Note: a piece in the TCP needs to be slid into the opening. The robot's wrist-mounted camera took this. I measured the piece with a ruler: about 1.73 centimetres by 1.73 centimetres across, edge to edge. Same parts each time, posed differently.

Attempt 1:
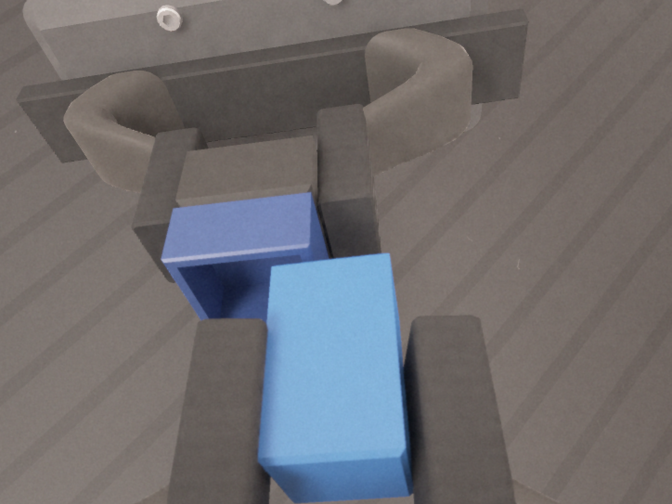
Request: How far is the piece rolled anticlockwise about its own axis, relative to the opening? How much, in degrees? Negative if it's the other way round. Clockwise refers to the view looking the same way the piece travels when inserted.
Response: 1

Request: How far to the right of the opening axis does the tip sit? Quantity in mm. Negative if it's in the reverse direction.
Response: 13.5

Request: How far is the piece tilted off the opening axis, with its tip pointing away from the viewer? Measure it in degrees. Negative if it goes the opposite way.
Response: 0
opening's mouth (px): (254, 297)
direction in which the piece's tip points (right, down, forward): [-0.02, -0.79, 0.61]

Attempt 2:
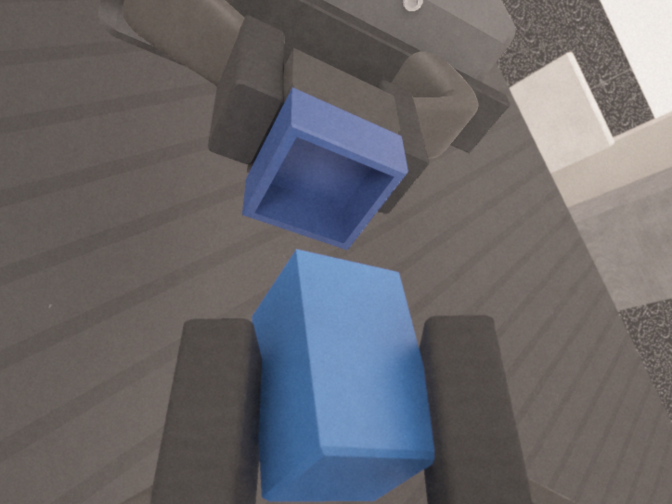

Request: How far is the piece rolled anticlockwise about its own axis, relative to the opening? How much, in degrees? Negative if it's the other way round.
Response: 0

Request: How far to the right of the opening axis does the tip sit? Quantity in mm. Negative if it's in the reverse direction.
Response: -0.3

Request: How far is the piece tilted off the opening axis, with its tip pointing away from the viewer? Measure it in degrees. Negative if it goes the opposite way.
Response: -3
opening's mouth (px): (322, 195)
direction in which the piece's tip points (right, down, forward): [-0.15, -0.78, 0.60]

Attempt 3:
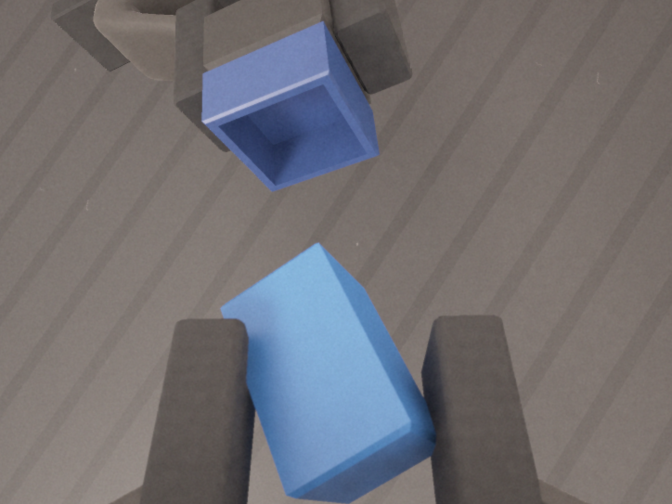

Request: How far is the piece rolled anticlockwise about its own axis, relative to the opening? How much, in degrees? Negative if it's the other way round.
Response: 0

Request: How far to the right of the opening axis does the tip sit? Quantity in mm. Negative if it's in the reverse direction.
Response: -2.0

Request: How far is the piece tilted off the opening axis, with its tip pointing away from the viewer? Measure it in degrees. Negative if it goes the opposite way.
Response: 10
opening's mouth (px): (296, 140)
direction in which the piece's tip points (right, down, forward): [-0.40, -0.75, 0.53]

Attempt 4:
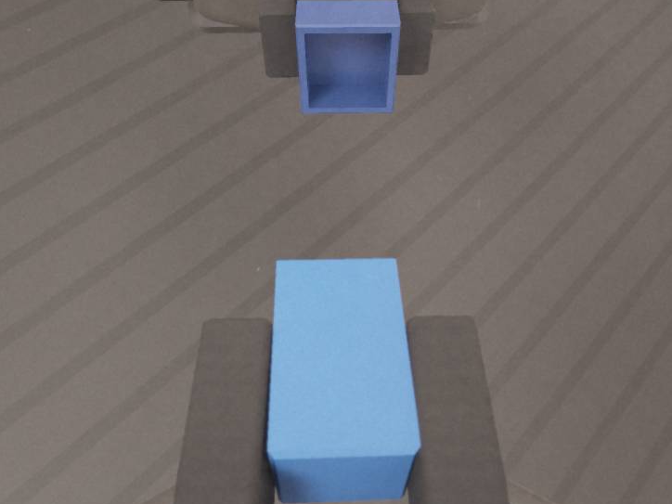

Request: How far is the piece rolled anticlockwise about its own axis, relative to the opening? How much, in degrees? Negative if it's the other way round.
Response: -1

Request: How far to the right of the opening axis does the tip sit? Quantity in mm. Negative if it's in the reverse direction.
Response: -3.1

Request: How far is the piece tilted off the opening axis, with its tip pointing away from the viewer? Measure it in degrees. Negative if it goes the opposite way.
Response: 2
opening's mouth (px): (347, 72)
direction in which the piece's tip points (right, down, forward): [-0.04, -0.77, 0.64]

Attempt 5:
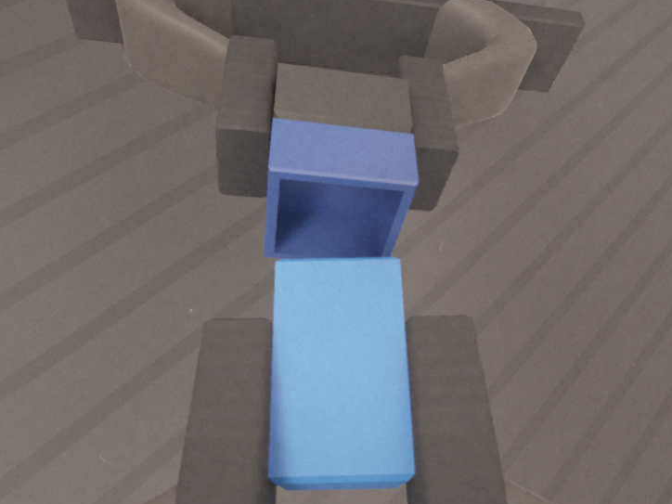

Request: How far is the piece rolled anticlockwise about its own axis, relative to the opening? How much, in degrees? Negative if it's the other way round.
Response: 8

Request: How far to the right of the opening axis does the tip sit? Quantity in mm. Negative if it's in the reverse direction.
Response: 0.6

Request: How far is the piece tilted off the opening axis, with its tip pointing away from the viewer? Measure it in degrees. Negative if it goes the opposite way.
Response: -10
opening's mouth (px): (334, 224)
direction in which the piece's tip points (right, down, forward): [-0.02, -0.91, 0.41]

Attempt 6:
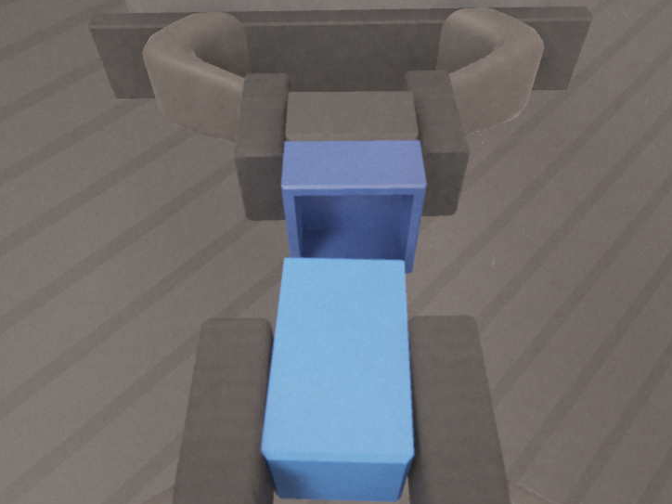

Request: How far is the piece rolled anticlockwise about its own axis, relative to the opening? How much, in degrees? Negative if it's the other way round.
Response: 0

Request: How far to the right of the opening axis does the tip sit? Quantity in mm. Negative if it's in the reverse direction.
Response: -1.7

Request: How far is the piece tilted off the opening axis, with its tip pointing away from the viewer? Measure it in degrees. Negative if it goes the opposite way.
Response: 0
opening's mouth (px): (353, 235)
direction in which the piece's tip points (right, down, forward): [0.03, -0.79, 0.61]

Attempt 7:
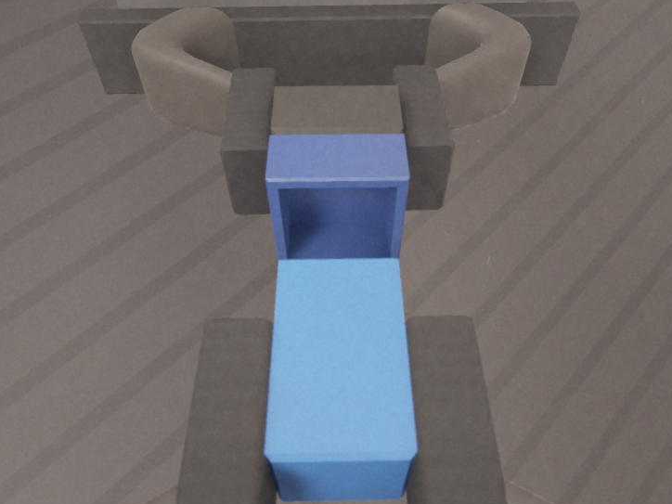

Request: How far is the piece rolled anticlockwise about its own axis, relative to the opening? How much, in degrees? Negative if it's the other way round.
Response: 0

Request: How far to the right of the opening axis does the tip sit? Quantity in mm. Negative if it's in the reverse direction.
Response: 0.0

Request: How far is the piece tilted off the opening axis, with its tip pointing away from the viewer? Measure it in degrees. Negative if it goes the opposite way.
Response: 0
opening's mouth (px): (338, 228)
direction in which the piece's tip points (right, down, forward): [-0.02, -0.79, 0.61]

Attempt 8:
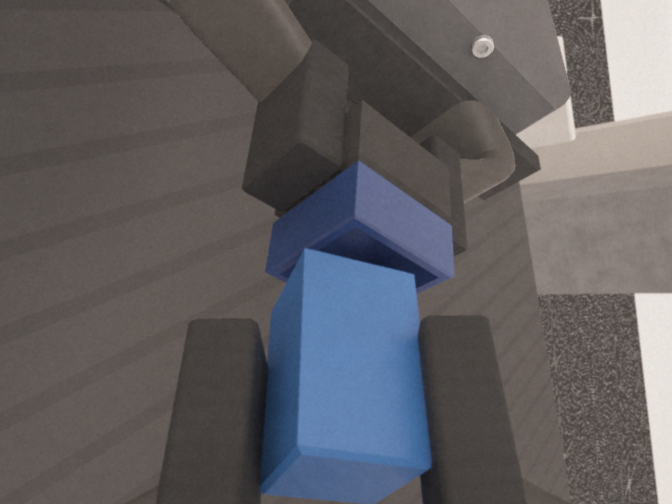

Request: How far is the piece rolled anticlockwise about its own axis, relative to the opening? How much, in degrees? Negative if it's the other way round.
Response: 20

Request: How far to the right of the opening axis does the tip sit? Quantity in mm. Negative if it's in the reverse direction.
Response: -2.9

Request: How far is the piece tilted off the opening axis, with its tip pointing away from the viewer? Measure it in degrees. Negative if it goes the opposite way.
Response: 5
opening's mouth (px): (358, 275)
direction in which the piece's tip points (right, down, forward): [-0.02, -0.79, 0.61]
